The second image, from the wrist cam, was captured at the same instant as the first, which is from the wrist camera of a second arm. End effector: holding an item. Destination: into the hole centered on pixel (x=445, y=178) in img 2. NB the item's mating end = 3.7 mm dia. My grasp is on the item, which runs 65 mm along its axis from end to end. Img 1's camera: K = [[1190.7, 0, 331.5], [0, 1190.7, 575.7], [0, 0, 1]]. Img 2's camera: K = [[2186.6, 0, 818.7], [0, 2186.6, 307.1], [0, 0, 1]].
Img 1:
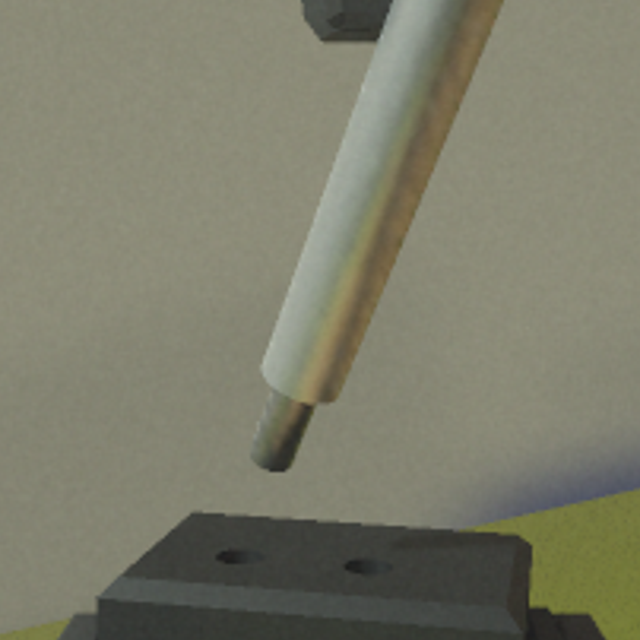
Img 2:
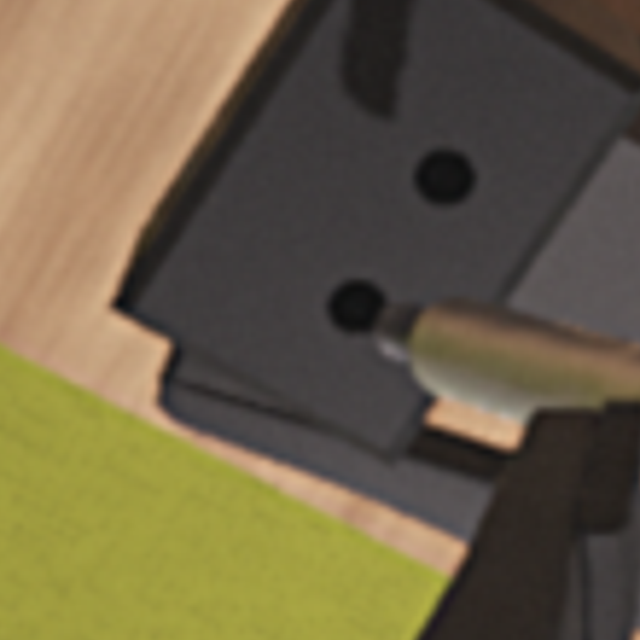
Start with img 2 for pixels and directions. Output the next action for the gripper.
Tilt the item's rear end 27 deg left and 11 deg away from the camera, pivoting on its tip. Move the item 2.9 mm right and 7.6 mm towards the camera. Then slide it straight in.
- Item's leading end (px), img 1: (270, 458)
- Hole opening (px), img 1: (368, 566)
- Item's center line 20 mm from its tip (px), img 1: (356, 237)
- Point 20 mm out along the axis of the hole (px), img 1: (374, 321)
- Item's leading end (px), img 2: (400, 329)
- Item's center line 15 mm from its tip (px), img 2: (513, 364)
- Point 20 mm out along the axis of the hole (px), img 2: (447, 272)
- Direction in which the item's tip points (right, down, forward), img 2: [-0.60, -0.13, 0.79]
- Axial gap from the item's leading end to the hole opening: 9.0 mm
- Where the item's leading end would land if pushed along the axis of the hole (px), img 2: (401, 284)
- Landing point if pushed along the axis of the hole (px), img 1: (270, 565)
